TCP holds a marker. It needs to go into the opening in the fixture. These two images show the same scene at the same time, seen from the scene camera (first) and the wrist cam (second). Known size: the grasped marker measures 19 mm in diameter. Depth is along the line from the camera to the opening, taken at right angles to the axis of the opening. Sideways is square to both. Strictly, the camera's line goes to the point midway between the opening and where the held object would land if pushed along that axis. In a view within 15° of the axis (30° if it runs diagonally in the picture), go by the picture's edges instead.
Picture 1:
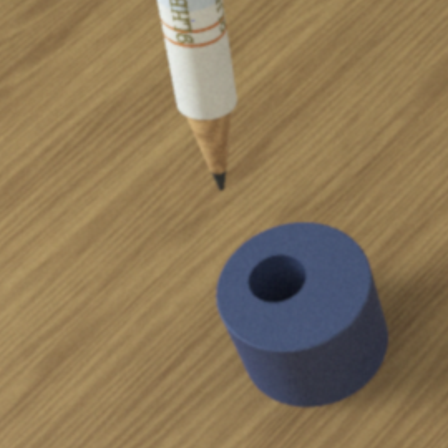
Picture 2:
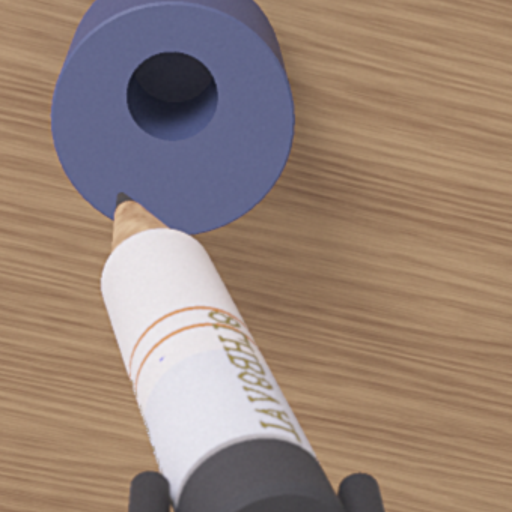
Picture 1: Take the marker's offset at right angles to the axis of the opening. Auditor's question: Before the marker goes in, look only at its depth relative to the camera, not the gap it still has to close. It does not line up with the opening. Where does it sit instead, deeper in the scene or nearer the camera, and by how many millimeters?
Nearer the camera, 6 mm

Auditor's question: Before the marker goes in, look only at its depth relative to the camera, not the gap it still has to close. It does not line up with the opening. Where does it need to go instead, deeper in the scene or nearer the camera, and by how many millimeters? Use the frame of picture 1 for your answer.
Deeper in the scene, 6 mm

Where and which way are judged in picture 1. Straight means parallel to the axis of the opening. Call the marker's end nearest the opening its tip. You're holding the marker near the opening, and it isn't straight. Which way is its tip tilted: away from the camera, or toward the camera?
toward

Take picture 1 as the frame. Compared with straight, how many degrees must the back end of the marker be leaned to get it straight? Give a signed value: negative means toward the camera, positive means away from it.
-8°

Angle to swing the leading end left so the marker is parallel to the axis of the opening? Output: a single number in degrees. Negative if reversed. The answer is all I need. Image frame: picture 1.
-10

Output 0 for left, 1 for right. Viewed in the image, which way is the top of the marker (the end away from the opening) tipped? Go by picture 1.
1

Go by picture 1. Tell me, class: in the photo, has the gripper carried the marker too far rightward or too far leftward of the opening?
It has carried it too far leftward.
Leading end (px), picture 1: [221, 189]
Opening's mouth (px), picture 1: [277, 278]
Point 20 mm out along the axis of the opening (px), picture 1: [265, 249]
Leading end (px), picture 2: [121, 196]
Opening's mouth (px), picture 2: [172, 96]
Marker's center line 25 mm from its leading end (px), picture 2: [144, 249]
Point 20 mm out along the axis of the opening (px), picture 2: [170, 122]
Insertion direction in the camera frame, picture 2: [0.00, -0.46, 0.89]
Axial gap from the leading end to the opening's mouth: 67 mm
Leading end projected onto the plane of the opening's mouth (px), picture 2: [136, 96]
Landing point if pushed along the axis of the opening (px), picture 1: [265, 295]
